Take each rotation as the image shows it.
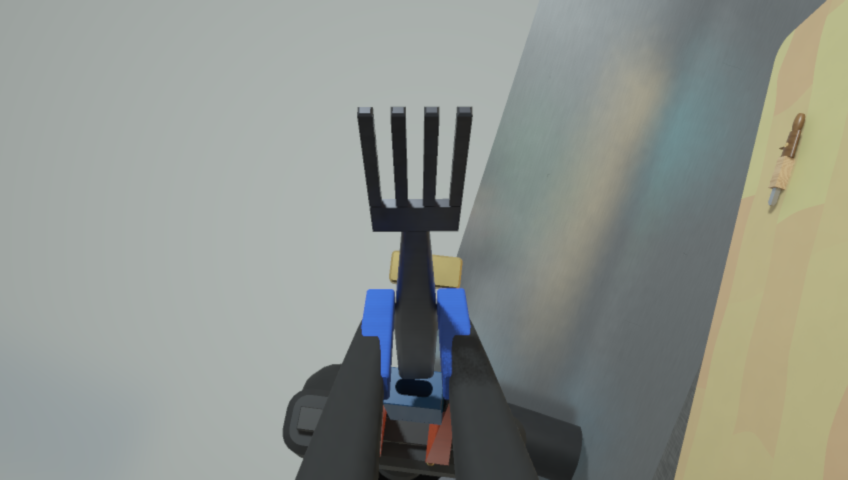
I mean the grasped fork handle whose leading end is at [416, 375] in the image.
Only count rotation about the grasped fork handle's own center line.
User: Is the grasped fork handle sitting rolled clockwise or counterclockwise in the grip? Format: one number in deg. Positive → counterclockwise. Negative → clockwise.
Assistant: 0
